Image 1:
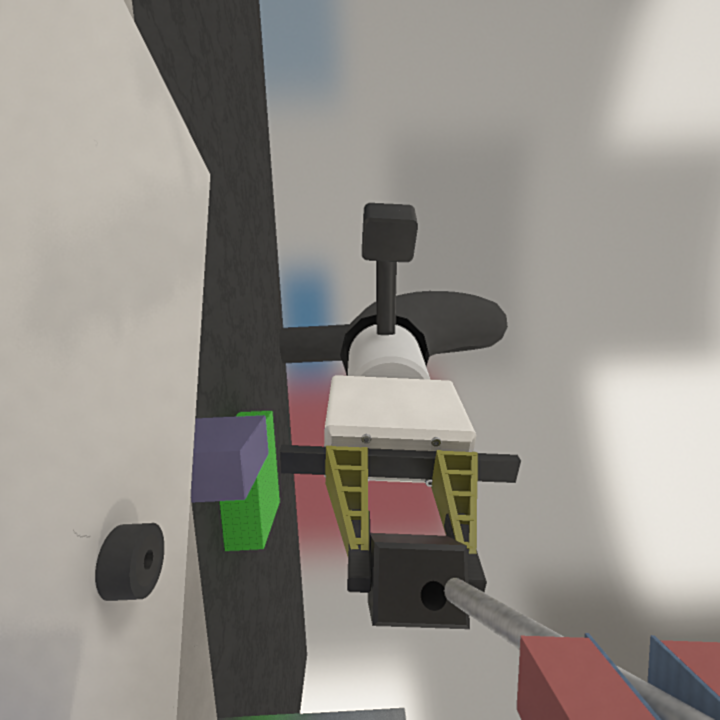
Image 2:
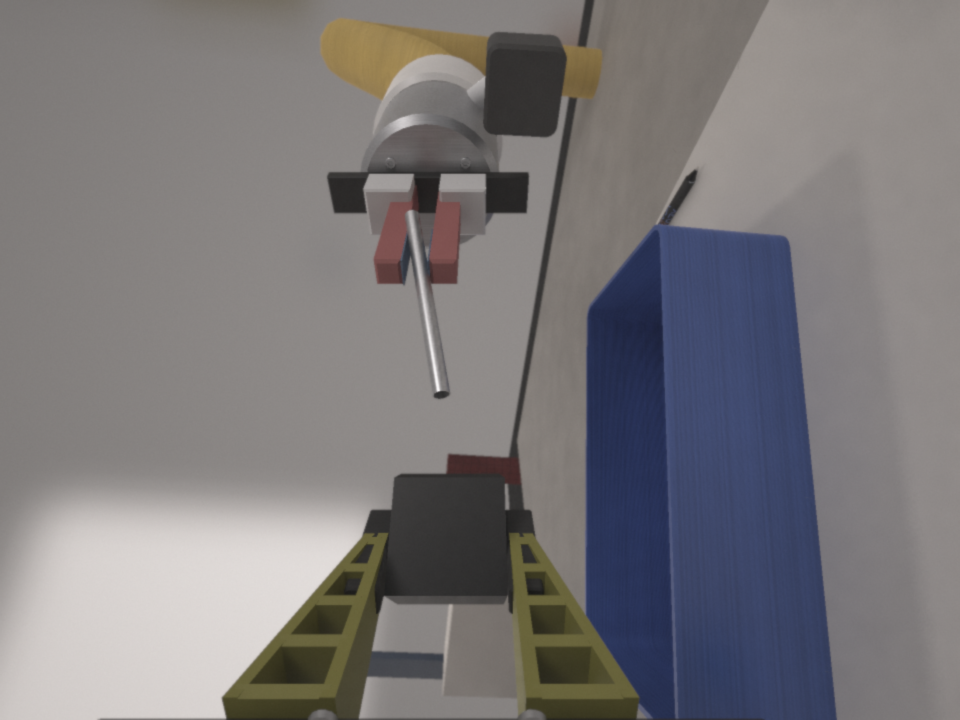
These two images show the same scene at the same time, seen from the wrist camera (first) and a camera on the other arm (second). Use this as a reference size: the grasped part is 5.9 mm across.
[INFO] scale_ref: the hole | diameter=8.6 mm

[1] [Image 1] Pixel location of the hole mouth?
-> (433, 595)
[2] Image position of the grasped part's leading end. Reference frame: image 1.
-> (455, 590)
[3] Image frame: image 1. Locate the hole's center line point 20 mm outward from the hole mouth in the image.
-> (448, 613)
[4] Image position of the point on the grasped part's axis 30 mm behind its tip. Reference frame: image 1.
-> (523, 632)
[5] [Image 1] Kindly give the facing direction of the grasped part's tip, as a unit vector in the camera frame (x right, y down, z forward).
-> [-0.21, 0.26, 0.94]
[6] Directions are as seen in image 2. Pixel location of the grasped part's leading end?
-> (441, 394)
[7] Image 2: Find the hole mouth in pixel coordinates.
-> (439, 487)
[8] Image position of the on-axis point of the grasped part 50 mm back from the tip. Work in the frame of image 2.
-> (421, 276)
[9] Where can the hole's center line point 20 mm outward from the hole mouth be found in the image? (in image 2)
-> (442, 426)
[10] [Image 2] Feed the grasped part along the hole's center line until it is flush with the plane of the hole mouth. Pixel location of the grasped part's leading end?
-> (437, 480)
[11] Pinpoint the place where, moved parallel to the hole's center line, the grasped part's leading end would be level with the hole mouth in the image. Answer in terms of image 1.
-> (433, 570)
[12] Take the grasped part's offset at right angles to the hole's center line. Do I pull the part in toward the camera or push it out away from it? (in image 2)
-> Push it out away from the camera, 7.3 mm.
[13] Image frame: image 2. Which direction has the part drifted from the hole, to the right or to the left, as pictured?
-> It has drifted to the left.
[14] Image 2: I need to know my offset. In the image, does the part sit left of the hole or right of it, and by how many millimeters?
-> Left of it, 0.6 mm
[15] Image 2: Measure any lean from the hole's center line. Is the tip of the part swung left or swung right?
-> It's swung right.
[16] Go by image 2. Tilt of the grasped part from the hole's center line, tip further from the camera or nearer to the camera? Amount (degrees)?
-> Nearer, 2 degrees
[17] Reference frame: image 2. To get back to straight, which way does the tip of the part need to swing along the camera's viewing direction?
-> Away from the camera
